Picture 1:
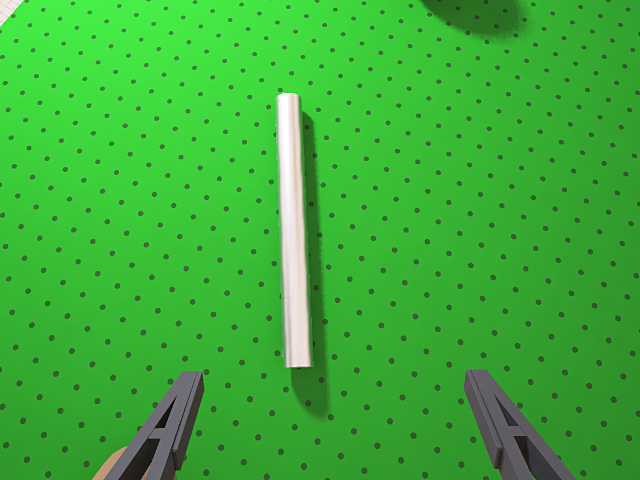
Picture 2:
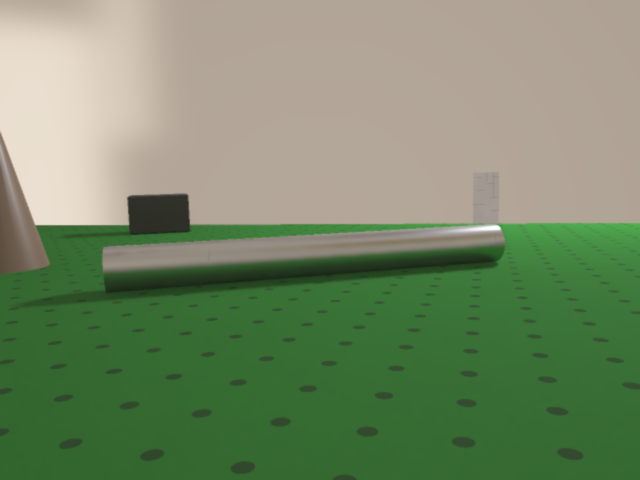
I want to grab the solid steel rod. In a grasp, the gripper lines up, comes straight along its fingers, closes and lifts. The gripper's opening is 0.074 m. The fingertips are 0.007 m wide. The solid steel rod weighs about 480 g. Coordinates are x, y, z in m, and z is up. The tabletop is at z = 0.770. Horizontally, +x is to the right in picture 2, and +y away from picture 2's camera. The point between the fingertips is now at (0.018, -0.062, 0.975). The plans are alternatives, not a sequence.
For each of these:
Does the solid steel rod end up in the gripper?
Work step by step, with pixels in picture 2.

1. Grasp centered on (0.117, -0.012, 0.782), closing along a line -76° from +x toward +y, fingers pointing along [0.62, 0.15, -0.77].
Open fingertips: (302, 242) and (338, 260)
Their height above the table: 0.012 m
Way in: clear.
The fingers overlap it by 0.013 m from their tips.
Width at the pads: 0.019 m
Once gripped, the pads press on it about 5° from head-on.
Weight: about 480 g
Center of mass: (319, 254)
The pads can hold that.
Answer: Yes.

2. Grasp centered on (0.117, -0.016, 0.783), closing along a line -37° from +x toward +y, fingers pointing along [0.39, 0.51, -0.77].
Open fingertips: (262, 245) and (384, 253)
Their height above the table: 0.013 m
Way in: clear.
The fingers overlap it by 0.011 m from their tips.
They meet a corner or a slope.
That's too steep for friction to hold.
Answer: No.

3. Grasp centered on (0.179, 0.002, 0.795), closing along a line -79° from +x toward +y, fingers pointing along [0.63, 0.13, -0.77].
Open fingertips: (411, 214) and (471, 223)
Their height above the table: 0.025 m
Way in: clear.
Between the pads: nothing. They close 0.004 m short of it.
Answer: No.
